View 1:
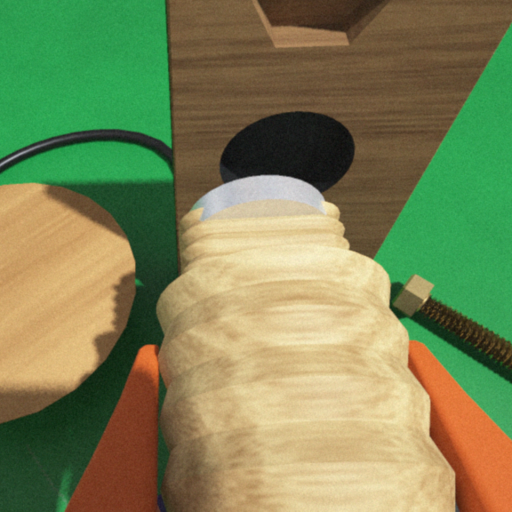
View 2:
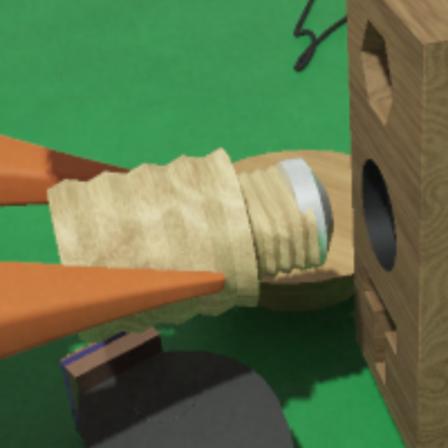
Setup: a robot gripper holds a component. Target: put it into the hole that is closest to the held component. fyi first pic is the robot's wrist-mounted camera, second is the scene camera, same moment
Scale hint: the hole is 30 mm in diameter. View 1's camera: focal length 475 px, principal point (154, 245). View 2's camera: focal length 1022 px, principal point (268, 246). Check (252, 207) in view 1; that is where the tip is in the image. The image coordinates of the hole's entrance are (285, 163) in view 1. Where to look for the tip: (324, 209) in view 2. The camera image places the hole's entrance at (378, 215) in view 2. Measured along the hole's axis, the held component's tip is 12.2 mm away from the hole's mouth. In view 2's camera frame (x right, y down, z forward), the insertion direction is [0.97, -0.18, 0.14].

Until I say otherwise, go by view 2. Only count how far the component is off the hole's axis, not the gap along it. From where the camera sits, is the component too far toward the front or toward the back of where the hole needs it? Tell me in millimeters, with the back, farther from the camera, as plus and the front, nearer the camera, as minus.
+7 mm

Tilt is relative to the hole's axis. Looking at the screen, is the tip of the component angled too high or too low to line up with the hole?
Too high

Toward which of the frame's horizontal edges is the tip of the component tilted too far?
Toward the top edge

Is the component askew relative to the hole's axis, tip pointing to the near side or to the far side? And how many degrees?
far side, 2 degrees

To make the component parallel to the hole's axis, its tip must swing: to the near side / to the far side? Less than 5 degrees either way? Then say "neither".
neither
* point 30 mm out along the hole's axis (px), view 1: (304, 276)
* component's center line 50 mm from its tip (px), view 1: (293, 455)
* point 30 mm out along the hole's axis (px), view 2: (266, 235)
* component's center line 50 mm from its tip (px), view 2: (140, 248)
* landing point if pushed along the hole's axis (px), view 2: (368, 201)
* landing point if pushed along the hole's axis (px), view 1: (247, 165)
